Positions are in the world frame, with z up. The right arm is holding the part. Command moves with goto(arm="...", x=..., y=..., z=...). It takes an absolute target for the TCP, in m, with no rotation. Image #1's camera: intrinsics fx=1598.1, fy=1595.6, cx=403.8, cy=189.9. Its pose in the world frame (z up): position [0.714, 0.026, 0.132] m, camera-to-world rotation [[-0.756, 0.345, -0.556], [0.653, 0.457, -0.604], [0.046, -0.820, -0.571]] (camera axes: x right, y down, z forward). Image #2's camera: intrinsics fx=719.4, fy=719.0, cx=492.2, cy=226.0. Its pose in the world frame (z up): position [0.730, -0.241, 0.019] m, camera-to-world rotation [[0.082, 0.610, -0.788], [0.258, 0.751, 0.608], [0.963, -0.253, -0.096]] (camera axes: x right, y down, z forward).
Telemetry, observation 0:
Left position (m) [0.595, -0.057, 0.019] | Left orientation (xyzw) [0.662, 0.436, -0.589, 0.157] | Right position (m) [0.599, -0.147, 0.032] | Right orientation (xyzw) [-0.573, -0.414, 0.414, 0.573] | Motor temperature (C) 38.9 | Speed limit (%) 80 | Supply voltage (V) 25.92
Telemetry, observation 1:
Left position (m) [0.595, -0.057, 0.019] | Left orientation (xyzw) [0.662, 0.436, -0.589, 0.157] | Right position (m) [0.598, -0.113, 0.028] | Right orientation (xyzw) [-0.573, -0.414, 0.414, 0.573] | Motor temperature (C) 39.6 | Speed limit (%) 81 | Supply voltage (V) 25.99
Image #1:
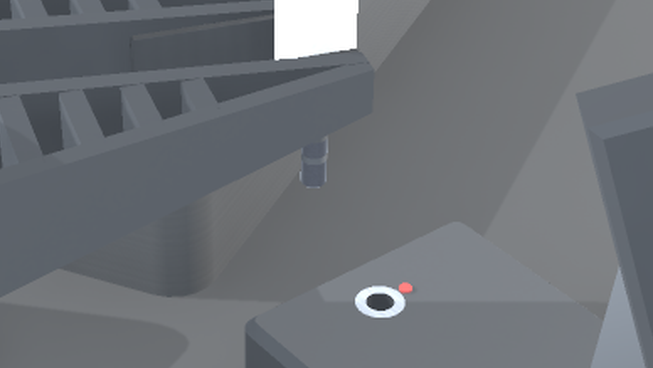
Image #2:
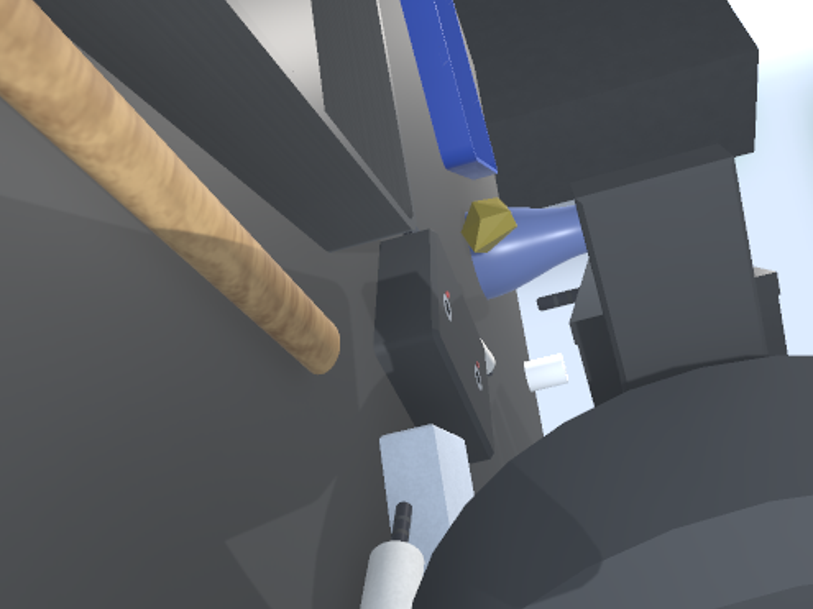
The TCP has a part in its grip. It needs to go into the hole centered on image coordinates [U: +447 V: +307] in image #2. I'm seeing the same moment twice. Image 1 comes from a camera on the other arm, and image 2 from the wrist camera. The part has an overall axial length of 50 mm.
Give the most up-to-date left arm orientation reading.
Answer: [0.662, 0.436, -0.589, 0.157]
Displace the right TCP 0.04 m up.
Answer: goto(arm="right", x=0.598, y=-0.113, z=0.068)
